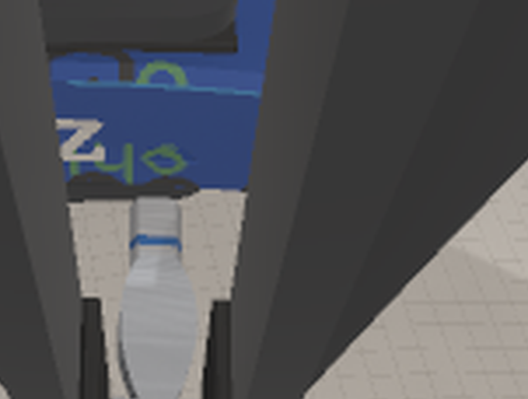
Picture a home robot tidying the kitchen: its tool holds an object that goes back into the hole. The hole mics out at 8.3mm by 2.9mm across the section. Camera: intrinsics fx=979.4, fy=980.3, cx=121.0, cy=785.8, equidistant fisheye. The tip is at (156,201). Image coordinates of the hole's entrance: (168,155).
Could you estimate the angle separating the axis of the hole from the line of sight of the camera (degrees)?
47 degrees

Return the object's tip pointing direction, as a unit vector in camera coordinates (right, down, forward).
[0.02, -1.00, -0.01]

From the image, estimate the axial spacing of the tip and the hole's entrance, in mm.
10.6 mm

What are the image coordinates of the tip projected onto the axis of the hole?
(162,208)

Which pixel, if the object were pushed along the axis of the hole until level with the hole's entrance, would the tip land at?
(162,148)

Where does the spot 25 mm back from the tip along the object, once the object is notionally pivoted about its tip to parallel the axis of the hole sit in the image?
(141,348)

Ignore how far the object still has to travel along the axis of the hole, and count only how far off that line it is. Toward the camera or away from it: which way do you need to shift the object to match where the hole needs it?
Away

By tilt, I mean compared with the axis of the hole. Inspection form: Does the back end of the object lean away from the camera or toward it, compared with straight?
The back end leans 7° away from the camera.

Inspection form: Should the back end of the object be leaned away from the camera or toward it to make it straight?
The back end should be leaned 7° toward the camera.

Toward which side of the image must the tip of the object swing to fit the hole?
Right

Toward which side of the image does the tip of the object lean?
Left

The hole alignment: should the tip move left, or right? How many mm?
right, 0.9 mm

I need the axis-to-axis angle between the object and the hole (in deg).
8 degrees
